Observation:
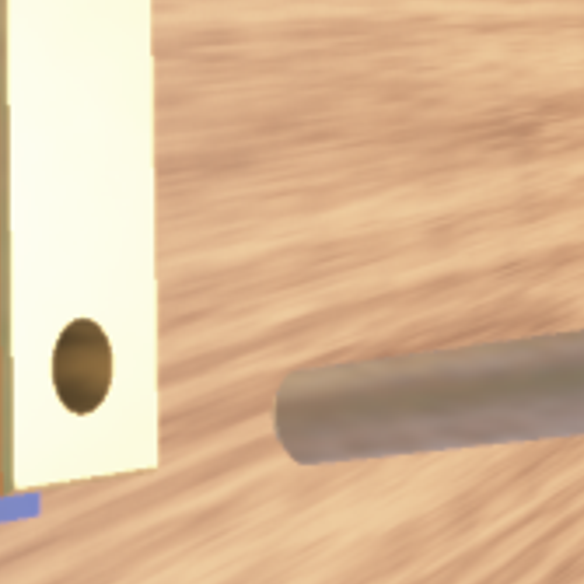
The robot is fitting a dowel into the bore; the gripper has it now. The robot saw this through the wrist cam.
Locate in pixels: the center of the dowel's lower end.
[290, 419]

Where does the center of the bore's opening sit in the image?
[83, 366]

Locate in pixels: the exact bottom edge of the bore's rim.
[81, 415]

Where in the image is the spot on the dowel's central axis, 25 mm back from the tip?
[572, 383]

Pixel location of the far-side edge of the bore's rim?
[113, 367]

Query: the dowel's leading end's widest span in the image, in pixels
65 px

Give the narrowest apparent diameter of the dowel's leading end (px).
36 px

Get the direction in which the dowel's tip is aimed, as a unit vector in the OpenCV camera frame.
[-0.86, 0.15, 0.49]

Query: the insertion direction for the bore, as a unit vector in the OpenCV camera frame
[-0.88, 0.03, 0.48]

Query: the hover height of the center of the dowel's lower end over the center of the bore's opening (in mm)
21 mm

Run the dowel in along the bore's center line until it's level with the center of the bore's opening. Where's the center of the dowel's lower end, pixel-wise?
[83, 414]

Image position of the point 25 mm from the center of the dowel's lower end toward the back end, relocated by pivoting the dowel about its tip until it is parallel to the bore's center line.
[577, 425]

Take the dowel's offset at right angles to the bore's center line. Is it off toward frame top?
No

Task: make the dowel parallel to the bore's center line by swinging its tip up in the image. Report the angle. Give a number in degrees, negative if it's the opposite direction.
7.1
